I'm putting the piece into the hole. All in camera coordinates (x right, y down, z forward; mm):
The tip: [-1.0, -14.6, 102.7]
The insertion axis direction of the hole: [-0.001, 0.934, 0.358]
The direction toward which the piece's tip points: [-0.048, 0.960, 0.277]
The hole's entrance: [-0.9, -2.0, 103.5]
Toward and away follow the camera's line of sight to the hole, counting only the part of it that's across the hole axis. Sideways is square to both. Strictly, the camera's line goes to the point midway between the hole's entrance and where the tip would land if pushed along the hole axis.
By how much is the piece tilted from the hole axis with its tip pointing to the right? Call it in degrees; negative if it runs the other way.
-2.8
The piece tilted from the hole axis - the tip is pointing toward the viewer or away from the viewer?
Toward
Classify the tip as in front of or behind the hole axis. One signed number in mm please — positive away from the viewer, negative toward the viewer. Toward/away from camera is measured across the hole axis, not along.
3.7
